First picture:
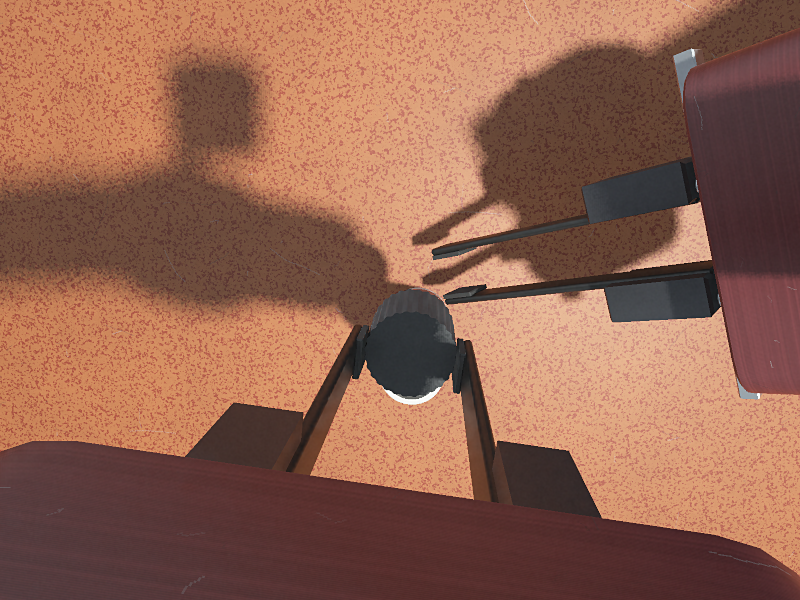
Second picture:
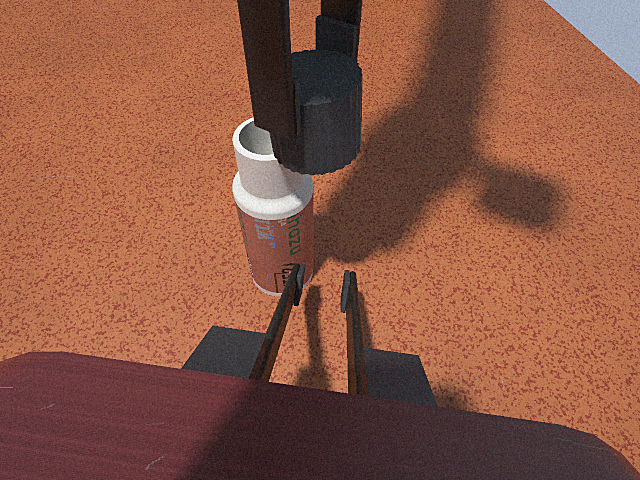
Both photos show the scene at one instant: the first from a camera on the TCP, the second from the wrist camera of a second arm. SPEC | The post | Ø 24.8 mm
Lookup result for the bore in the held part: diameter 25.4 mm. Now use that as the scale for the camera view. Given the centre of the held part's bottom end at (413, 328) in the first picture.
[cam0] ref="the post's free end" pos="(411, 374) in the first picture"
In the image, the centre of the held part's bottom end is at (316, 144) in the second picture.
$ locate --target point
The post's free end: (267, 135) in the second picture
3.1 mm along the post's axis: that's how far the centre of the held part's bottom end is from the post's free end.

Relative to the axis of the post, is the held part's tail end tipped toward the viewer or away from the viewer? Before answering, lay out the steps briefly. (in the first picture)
If it were straight, the held part would be seen about 16° from end-on
It's seen about 20° from end-on
Its tail end leans 20 - 16 = 4° away from the viewer, so its leading end points toward the viewer
Answer: away

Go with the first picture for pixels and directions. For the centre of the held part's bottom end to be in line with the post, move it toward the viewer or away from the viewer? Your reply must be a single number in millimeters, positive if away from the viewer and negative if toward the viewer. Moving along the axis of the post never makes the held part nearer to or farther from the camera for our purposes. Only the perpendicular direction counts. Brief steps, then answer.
The first picture: leading end at (413, 328), post at (411, 374)
The second picture: leading end at (316, 144), post at (267, 135)
Let g be the gap along the axis, d the offset away from the first picture's camera, and s the offset to the right in the first picture
s ≈ -1.6 mm
In the first picture it looks -17.0 mm out along the axis: 0.36 g + 0.93 d + 0.01 s = -17.0
In the second picture it looks -4.4 mm out along the axis: 0.78 g + 0.39 d - 0.49 s = -4.4
Solving: g = 3.1 mm, d = -19.5 mm
Answer: 19.5
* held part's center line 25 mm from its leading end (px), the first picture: (410, 354)
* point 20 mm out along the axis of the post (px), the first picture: (408, 395)
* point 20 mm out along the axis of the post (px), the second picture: (261, 85)
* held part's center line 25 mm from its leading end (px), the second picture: (310, 76)
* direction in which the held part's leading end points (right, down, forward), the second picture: [0.06, 0.62, 0.79]
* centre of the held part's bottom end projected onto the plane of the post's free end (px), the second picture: (316, 151)
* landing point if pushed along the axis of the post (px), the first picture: (413, 325)

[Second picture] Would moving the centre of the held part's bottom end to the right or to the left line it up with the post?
left
